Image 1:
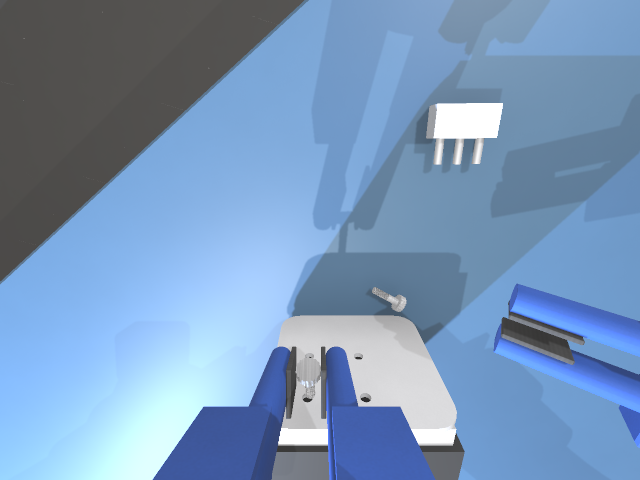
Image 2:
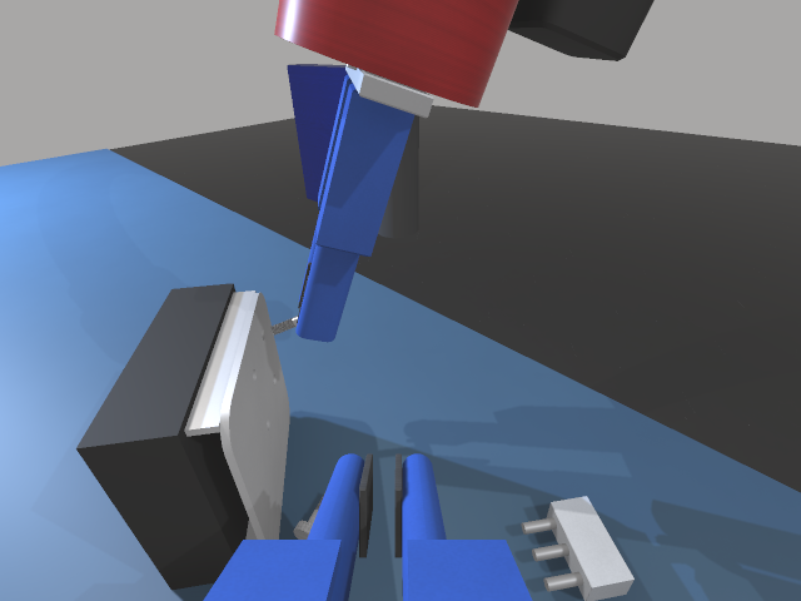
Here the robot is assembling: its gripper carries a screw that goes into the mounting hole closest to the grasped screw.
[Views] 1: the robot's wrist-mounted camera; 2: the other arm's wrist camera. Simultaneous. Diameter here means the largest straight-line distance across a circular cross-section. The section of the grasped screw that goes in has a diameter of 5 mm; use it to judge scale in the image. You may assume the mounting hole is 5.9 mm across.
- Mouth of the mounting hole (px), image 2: x=263, y=334
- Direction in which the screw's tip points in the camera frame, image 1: [0.02, 0.79, 0.61]
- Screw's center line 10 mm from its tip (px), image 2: x=291, y=323
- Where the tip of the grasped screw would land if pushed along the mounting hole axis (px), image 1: x=310, y=402

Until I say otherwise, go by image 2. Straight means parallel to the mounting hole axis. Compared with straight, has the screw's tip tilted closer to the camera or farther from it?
Farther from the camera.
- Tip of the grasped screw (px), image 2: x=272, y=330
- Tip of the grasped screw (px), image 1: x=310, y=394
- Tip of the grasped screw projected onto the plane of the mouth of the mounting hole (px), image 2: x=261, y=332
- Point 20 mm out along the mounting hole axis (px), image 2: x=303, y=330

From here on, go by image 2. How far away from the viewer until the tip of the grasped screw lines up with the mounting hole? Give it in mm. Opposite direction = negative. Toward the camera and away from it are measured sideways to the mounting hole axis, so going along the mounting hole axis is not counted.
3.1

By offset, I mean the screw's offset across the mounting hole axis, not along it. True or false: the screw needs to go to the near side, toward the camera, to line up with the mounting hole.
False
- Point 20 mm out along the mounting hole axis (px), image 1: x=307, y=367
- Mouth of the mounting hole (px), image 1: x=307, y=397
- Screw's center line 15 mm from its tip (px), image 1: x=309, y=379
